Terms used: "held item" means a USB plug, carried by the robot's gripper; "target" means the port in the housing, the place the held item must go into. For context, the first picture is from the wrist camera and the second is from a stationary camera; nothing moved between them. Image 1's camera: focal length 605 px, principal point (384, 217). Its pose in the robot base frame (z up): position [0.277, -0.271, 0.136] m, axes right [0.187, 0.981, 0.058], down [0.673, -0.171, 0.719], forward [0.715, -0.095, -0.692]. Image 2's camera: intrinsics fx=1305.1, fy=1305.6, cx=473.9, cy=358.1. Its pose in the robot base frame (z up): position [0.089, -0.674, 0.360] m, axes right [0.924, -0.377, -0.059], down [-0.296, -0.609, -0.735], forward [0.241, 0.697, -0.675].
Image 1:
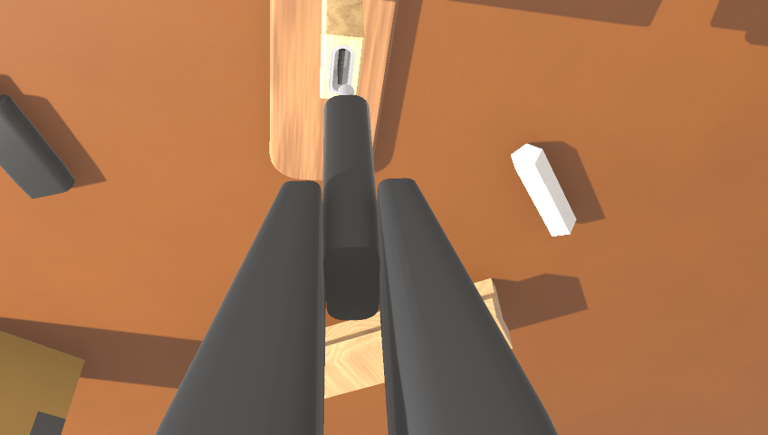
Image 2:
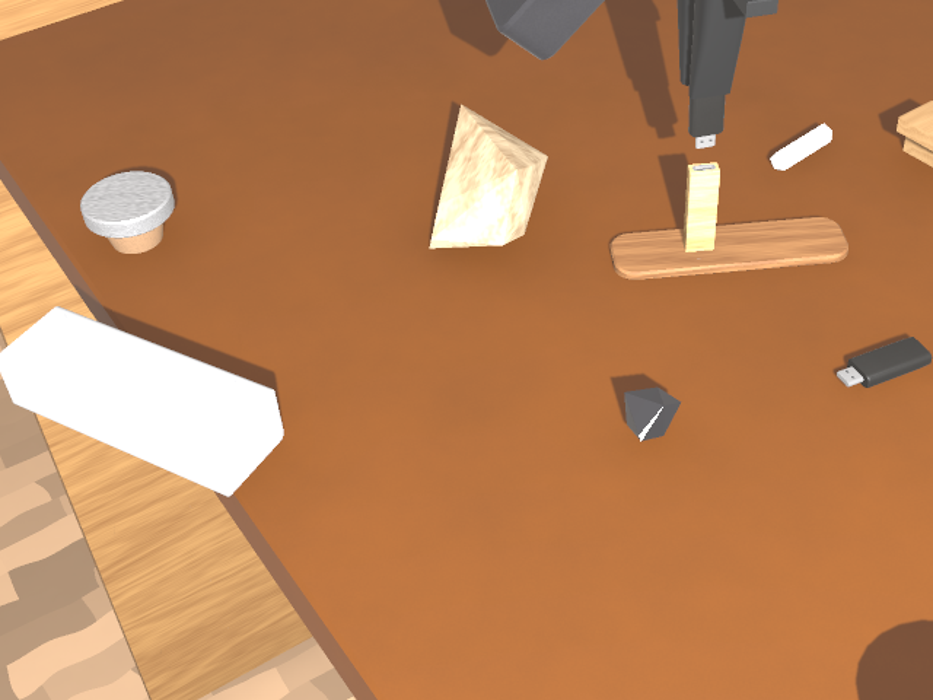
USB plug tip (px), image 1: (346, 105)
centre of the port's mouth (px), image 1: (341, 70)
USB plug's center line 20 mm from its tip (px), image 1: (349, 190)
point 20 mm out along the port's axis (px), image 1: (342, 145)
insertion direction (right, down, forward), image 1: [-0.06, -0.72, 0.69]
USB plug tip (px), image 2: (705, 146)
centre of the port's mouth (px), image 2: (704, 167)
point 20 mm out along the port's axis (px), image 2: (706, 126)
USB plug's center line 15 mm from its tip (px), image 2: (706, 114)
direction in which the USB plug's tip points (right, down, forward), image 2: [0.08, 0.73, 0.67]
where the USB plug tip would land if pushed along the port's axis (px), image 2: (703, 166)
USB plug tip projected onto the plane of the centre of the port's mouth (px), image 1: (345, 71)
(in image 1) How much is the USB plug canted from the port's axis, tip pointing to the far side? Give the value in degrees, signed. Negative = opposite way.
1
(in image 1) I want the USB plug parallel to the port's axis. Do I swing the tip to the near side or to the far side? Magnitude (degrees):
1° to the near side
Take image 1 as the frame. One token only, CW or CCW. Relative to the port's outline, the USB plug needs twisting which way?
CW
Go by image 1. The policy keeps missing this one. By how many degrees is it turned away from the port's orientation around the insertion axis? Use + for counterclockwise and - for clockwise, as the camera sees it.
7°
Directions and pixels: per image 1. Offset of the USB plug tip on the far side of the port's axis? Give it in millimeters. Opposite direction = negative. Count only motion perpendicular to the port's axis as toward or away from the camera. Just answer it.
0.1
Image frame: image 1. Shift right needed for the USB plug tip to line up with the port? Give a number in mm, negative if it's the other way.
-0.7
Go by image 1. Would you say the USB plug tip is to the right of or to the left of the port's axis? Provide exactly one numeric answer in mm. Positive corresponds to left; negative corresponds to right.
-0.7
